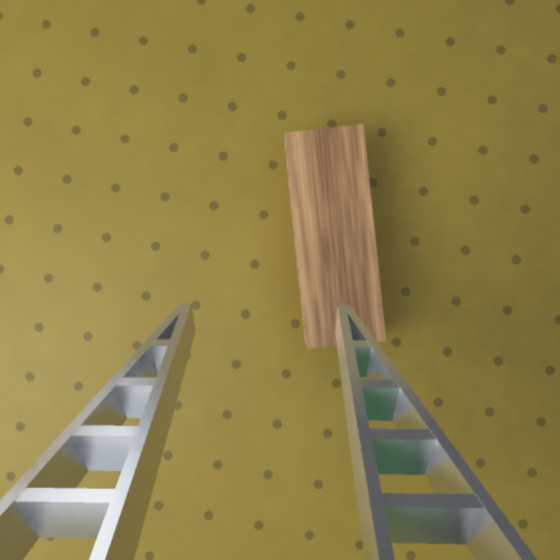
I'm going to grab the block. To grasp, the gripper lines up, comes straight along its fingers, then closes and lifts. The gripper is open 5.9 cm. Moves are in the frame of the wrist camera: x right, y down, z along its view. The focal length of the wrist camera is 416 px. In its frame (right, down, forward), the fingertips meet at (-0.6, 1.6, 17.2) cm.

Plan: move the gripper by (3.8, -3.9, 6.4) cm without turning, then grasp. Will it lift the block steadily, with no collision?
Yes.

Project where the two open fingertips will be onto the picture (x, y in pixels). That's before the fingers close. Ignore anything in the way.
(283, 239) and (387, 239)
